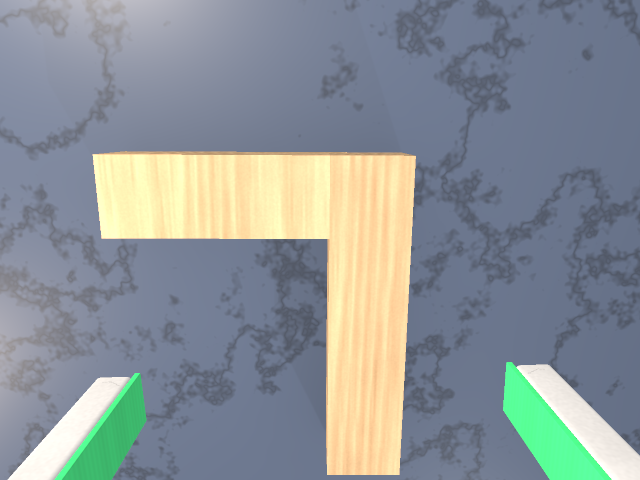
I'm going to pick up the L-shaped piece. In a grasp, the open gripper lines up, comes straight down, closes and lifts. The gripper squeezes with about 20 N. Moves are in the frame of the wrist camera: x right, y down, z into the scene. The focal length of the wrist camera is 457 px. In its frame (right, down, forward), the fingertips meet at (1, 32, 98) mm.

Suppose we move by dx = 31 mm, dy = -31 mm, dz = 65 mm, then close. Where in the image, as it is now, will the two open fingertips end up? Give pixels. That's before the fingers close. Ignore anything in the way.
(300, 247) and (517, 241)

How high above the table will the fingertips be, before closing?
10 mm

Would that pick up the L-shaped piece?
Yes
